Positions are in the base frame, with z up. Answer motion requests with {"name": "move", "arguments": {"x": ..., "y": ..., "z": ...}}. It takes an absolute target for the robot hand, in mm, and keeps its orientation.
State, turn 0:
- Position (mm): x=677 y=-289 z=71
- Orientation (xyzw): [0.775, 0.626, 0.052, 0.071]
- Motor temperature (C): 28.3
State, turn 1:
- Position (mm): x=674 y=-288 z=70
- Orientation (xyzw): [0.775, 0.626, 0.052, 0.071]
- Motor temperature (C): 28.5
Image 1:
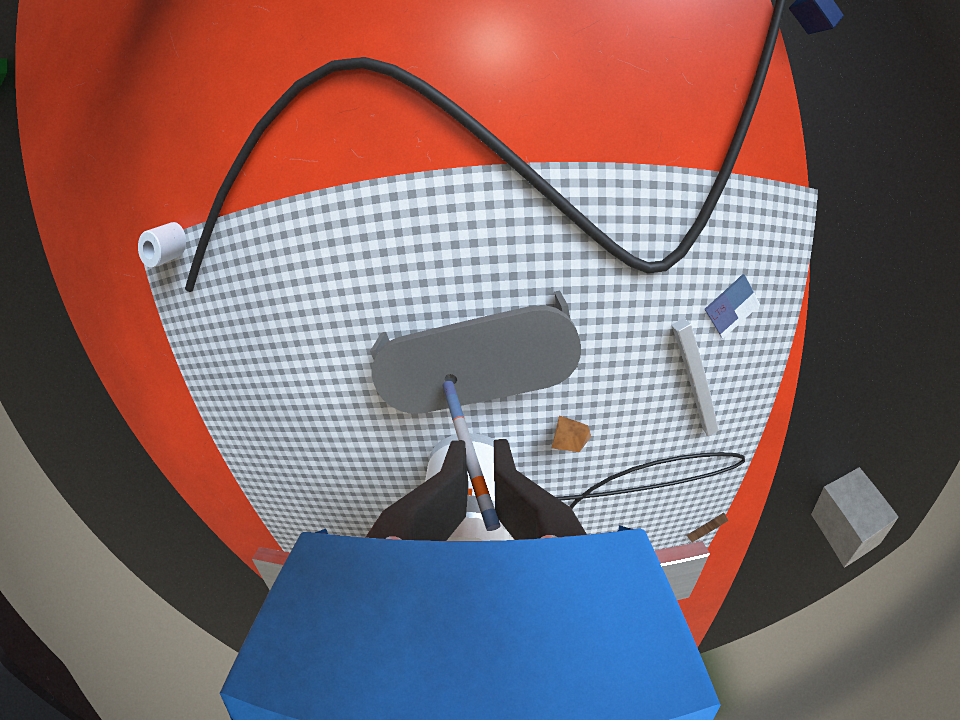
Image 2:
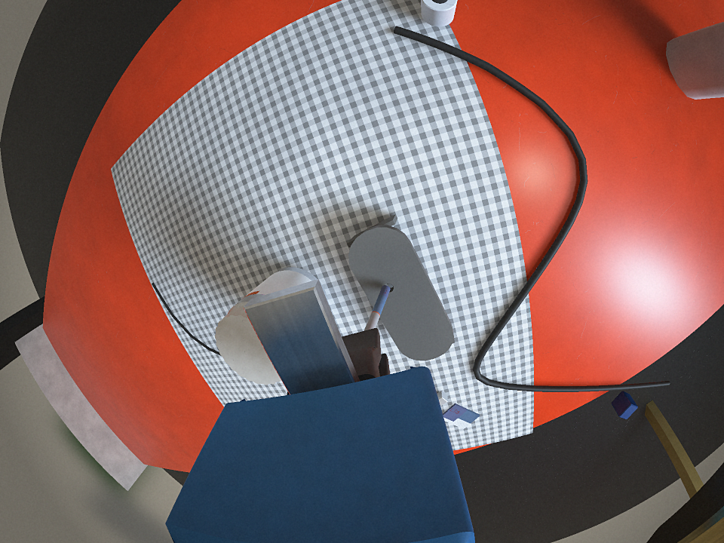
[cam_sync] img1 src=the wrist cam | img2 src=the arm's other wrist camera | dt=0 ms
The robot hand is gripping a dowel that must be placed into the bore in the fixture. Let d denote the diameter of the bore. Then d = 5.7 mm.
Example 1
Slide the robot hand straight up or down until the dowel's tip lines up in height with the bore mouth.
{"name": "move", "arguments": {"x": 674, "y": -288, "z": 67}}
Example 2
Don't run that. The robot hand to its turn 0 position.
{"name": "move", "arguments": {"x": 677, "y": -289, "z": 71}}
